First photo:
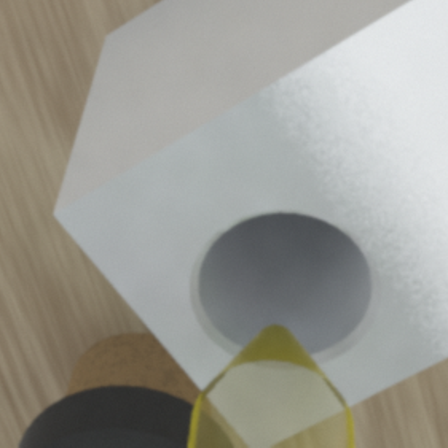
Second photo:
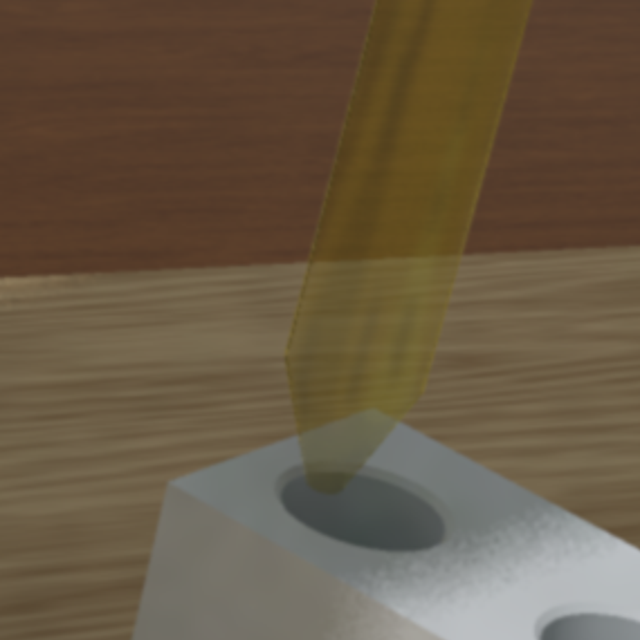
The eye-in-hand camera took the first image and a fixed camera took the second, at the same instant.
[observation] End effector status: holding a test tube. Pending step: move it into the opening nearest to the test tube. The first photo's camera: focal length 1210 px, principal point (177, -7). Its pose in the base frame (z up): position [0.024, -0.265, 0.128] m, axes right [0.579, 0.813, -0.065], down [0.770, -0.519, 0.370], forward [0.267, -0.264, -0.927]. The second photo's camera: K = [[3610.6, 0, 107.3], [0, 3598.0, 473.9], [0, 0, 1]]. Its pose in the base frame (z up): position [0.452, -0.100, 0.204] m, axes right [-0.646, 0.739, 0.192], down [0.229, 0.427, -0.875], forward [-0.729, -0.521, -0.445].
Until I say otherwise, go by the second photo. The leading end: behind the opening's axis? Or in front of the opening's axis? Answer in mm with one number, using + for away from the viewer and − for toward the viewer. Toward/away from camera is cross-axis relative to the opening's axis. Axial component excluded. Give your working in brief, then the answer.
The second photo: leading end at (323, 486), opening at (364, 505)
The first photo: leading end at (276, 339), opening at (284, 291)
Let g be the gap along the axis, d the offset away from the second photo's camera, and s the offset to the right in the second photo
s ≈ -5.6 mm
In the second photo it looks 1.1 mm out along the axis: 0.9 g + 0.44 d = 1.1
In the first photo it looks -1.2 mm across the axis (right is positive): -0.9 d + 0.44 s = -1.2
Solving: g = 1.9 mm, d = -1.4 mm
So: -1.4
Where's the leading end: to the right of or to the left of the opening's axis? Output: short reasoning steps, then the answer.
Leading end at (323, 486), opening at (364, 505)
Gap along the axis ≈ 1.9 mm
Pushed straight in, it lands at (320, 499)
Its miss has a component of 44.6 px to the left
Scale that way ≈ 7.93 px/mm
Offset = 44.6 / 7.93 = 5.6 mm
So: Left
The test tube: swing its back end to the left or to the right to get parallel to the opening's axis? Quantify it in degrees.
Left, 1°
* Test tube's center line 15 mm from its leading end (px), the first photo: (272, 421)
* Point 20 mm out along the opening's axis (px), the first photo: (288, 403)
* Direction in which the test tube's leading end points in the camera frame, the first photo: [0.10, -0.34, 0.93]
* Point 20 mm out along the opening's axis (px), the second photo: (401, 365)
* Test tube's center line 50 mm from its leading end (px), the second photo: (422, 118)
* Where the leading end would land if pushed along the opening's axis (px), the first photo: (275, 330)
